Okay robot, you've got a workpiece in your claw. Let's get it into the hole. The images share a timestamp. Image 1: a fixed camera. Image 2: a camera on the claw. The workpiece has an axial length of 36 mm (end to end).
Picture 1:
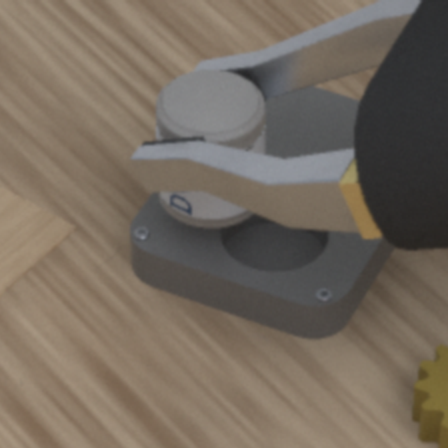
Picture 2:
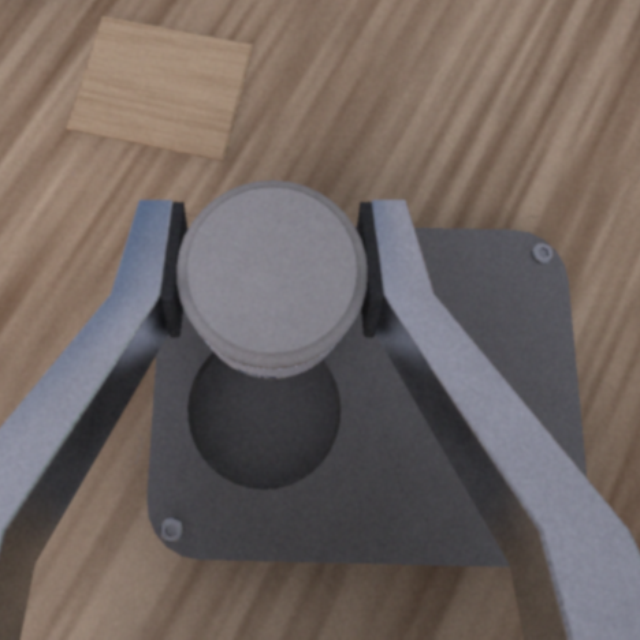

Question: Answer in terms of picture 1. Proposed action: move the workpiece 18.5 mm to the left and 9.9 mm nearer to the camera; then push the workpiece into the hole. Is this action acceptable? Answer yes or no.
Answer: No. That move goes the wrong way. Shift the workpiece 18.5 mm to the right and 9.9 mm nearer to the camera. Then push it straight in.
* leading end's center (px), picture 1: (211, 196)
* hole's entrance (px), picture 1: (274, 233)
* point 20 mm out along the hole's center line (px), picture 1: (275, 182)
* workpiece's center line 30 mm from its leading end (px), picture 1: (210, 117)
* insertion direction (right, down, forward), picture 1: [-0.03, 0.61, 0.79]
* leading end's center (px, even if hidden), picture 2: (272, 304)
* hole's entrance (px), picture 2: (264, 408)
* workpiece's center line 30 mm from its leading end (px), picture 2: (272, 275)
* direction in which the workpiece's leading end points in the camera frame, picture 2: [0.00, 0.27, 0.96]
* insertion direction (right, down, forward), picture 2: [0.00, 0.27, 0.96]
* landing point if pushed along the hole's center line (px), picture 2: (272, 308)
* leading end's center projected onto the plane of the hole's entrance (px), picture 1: (211, 209)

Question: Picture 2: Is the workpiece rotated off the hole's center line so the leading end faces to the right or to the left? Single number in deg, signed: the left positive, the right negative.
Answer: 0
